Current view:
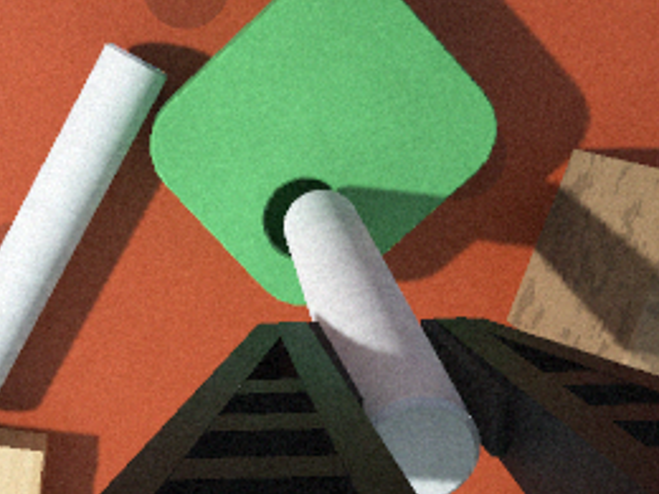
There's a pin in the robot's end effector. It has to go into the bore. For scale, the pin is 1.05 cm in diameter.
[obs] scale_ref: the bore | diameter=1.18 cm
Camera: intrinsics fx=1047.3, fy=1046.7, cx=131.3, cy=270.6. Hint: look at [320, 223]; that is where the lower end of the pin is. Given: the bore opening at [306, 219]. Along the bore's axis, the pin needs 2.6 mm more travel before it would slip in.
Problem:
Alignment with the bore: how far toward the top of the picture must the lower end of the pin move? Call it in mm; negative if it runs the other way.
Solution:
0.2
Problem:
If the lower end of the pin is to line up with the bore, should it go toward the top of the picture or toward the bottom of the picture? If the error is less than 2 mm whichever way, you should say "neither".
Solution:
neither
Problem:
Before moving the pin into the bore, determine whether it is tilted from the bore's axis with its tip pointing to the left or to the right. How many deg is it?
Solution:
Right, 0.6 degrees
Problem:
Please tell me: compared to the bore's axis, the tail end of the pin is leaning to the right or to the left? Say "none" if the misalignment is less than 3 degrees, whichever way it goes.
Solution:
none
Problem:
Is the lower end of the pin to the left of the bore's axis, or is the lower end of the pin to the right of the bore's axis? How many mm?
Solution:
Right, 1.6 mm
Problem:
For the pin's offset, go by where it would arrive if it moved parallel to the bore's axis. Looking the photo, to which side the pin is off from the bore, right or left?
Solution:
Right
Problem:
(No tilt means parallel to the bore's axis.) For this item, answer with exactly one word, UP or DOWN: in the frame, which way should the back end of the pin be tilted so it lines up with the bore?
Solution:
UP
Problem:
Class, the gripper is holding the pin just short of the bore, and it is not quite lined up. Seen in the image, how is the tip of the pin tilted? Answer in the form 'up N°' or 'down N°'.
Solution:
up 8.6°
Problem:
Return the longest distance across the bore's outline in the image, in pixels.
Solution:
82 px
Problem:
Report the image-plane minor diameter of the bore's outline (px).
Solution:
79 px
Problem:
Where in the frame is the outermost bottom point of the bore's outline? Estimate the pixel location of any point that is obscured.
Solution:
[305, 259]
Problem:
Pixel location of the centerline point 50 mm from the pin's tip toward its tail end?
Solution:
[388, 381]
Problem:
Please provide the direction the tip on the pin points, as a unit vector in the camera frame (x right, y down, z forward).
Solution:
[0.04, -0.35, 0.94]
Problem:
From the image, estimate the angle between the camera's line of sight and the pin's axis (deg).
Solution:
19.5 degrees
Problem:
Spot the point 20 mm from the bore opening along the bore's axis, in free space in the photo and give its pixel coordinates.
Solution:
[328, 244]
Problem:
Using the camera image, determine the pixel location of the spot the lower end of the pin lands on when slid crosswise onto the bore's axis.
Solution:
[309, 222]
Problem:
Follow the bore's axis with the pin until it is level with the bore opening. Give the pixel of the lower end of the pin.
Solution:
[317, 220]
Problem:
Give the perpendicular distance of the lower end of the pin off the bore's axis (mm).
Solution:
1.6 mm
